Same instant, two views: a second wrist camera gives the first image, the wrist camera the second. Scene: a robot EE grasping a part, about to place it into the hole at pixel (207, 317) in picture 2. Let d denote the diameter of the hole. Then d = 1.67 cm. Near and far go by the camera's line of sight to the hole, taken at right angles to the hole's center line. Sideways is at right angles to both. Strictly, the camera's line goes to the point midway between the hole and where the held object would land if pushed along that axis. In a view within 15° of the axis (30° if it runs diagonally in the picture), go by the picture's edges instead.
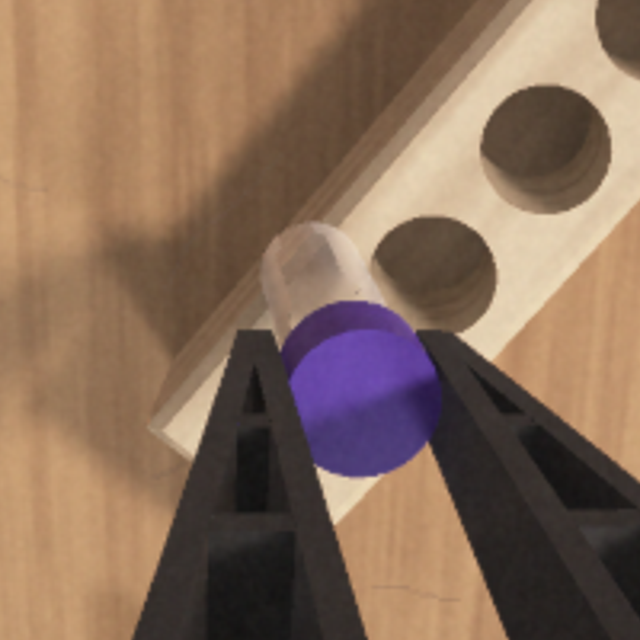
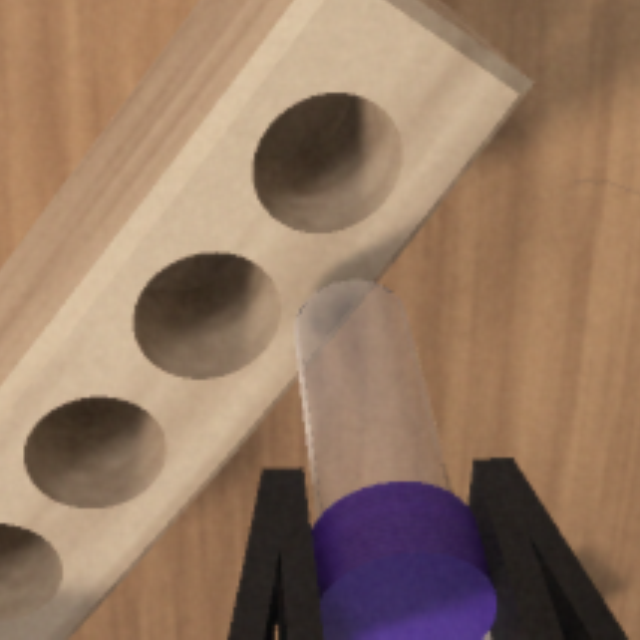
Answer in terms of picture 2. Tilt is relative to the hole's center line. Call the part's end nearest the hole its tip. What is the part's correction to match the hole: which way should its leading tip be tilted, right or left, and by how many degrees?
Left, 9 degrees
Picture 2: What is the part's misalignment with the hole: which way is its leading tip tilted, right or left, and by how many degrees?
Right, 9 degrees
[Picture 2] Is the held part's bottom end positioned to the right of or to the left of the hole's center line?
right
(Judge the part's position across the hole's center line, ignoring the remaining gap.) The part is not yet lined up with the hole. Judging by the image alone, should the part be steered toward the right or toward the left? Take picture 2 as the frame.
Toward the left
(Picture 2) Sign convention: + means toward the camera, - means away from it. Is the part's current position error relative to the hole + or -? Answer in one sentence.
The error is -.
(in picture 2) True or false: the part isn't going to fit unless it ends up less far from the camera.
True
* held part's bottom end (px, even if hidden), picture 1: [310, 269]
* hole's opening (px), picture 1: [432, 278]
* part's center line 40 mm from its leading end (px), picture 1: [354, 382]
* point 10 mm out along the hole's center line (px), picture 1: [434, 303]
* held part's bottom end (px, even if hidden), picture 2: [350, 323]
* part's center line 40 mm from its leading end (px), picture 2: [396, 568]
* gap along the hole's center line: 3 mm
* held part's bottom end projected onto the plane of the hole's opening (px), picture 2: [344, 311]
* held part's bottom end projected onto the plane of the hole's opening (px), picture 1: [311, 263]
